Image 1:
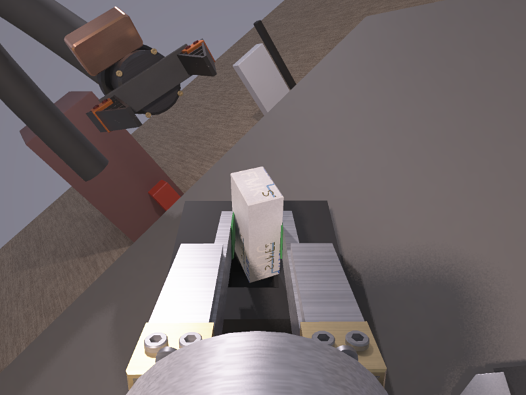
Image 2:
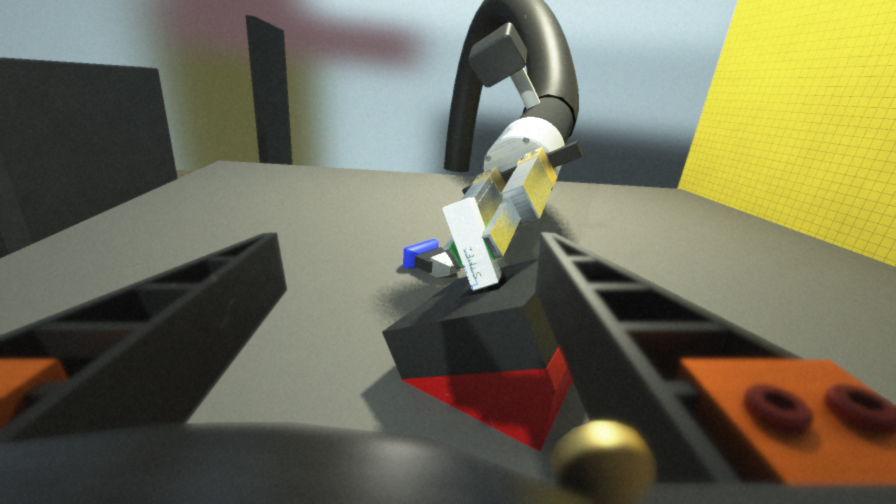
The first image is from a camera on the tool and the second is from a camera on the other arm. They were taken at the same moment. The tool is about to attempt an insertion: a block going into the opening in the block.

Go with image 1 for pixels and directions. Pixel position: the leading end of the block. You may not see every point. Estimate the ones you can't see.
[256, 261]

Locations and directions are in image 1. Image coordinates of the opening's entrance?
[251, 261]

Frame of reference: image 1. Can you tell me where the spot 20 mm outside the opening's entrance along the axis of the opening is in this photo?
[250, 232]

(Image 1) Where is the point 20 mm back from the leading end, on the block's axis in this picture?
[256, 233]

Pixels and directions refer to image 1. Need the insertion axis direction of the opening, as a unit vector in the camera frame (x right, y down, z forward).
[-0.01, 0.79, 0.61]

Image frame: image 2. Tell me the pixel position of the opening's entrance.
[490, 283]

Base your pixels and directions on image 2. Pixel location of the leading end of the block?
[487, 282]

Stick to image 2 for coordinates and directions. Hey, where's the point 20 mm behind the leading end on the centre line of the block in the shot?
[476, 250]

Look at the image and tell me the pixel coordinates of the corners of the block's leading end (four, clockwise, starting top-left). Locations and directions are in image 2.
[479, 281], [501, 274], [497, 282], [473, 290]

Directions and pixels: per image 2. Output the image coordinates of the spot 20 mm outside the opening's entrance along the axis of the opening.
[478, 251]

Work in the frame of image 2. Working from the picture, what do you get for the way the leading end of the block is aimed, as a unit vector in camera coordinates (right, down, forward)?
[0.35, 0.94, 0.07]

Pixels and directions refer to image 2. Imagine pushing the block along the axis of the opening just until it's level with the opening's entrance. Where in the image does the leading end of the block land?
[488, 283]

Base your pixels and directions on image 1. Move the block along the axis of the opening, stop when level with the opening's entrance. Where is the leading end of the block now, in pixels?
[256, 262]

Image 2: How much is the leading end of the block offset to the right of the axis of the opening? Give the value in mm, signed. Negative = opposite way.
-1.5

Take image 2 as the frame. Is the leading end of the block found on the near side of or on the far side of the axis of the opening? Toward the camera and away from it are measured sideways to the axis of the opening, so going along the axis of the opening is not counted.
far side

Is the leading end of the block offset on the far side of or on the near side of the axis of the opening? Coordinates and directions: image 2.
far side

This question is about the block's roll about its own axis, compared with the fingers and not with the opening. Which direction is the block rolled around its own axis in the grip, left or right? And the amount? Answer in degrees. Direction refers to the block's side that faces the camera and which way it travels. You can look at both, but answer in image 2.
21° right

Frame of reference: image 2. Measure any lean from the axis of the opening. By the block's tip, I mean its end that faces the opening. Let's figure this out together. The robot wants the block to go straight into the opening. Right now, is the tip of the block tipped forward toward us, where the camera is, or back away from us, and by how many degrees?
Forward toward us, 2 degrees.

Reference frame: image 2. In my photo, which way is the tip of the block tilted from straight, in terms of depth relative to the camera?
Toward the camera

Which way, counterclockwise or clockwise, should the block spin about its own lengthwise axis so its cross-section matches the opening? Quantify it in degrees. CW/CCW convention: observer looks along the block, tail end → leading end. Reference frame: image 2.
21° clockwise

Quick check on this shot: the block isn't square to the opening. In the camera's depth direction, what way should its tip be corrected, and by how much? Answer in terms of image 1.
Toward the camera, 2°

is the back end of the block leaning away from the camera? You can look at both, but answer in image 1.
no
